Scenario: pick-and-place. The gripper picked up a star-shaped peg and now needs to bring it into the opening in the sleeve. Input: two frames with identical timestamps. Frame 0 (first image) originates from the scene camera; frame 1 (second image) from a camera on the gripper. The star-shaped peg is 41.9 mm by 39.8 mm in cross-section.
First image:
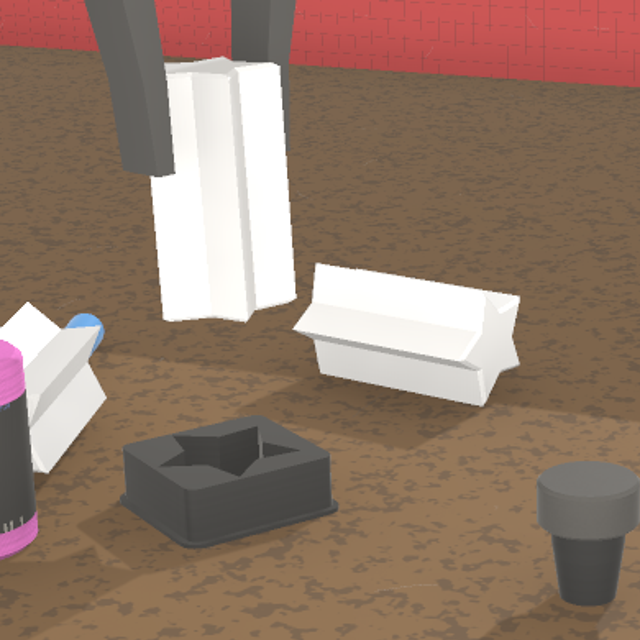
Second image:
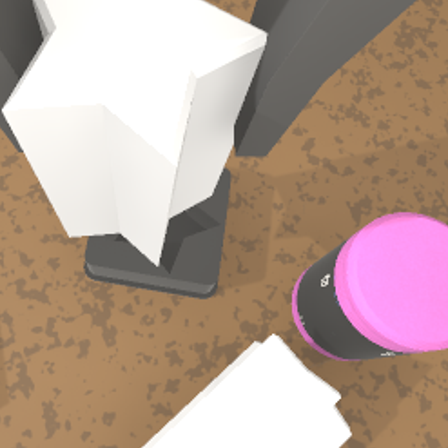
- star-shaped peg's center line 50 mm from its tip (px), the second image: (132, 108)
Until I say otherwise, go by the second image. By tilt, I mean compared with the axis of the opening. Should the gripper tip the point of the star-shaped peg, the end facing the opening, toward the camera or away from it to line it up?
Toward the camera
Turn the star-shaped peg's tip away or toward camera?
toward
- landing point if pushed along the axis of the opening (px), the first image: (230, 436)
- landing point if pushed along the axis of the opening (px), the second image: (135, 237)
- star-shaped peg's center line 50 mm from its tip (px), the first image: (210, 144)
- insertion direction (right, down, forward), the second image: [-0.01, 0.32, 0.95]
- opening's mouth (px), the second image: (160, 214)
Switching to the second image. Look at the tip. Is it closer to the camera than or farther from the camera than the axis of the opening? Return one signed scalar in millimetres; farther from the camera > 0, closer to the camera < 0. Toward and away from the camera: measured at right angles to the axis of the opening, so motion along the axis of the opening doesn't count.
-9.4
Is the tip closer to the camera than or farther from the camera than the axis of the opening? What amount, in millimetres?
closer, 9.4 mm
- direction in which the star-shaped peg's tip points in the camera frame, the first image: [0.04, 0.95, 0.30]
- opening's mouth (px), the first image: (225, 450)
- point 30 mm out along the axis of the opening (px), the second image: (163, 182)
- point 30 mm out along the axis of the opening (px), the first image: (220, 356)
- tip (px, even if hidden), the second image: (134, 195)
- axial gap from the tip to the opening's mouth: 41.6 mm
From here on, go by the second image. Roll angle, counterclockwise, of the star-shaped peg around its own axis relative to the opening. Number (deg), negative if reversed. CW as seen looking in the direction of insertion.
9
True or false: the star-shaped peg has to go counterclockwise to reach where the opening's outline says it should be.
False.
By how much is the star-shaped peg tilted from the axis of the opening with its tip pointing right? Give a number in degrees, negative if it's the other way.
0
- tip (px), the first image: (223, 307)
